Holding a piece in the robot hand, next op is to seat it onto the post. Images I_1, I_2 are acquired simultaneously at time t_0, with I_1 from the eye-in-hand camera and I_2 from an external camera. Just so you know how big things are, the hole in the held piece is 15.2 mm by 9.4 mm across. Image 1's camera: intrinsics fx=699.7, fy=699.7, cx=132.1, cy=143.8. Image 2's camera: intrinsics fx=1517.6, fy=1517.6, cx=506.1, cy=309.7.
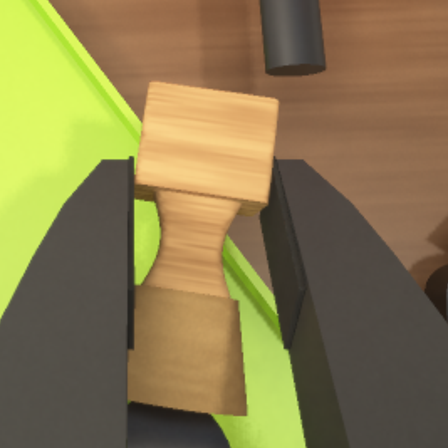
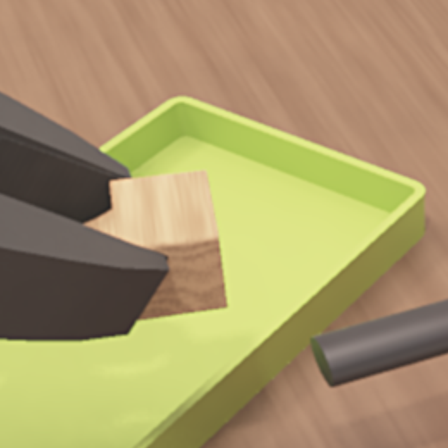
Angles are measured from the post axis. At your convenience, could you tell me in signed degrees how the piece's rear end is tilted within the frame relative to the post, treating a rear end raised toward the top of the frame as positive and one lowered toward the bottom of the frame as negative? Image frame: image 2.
+7°
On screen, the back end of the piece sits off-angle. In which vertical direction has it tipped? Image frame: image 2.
Up
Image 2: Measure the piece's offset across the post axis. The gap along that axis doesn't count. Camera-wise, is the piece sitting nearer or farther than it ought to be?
farther
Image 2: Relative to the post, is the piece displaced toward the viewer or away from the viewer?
Away from the viewer
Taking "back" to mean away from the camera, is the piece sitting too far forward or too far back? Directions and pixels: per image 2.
too far back
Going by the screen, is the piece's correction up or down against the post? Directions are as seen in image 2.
The correction is down on the screen.
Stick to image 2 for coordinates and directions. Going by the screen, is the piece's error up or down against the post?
The error is up on the screen.
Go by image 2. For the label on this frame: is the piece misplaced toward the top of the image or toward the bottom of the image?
Top
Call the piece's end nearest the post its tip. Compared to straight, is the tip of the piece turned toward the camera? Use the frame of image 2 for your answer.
Yes
